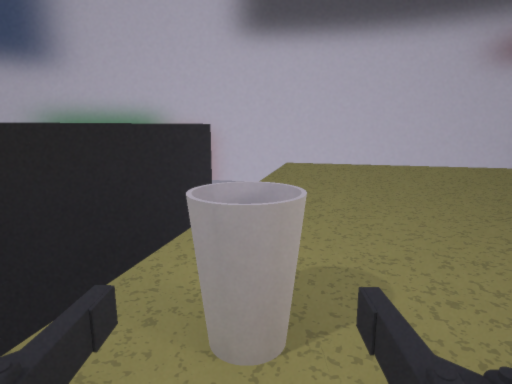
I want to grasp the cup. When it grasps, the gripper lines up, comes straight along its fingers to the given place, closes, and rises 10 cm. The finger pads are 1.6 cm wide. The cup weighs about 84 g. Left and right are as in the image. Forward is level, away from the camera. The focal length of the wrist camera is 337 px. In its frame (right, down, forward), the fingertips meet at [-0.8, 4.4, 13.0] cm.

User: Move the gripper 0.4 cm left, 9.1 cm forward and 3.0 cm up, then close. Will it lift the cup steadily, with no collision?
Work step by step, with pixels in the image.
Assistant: Open fingertips: [164, 186] and [310, 186]
Their height above the table: 12.0 cm
Way in: clear.
The fingers overlap it by 2.3 cm from their tips.
Width at the pads: 7.0 cm
Once gripped, the pads press on it about 30° from head-on.
Weight: about 84 g
Center of mass: [247, 271]
The pads can hold that.
Answer: Yes

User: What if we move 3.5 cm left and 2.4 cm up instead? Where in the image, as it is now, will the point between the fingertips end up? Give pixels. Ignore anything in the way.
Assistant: [140, 245]

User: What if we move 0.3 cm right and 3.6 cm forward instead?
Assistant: [246, 266]

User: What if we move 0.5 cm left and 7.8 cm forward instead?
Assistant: [235, 238]

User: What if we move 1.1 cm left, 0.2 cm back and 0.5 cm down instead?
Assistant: [207, 320]
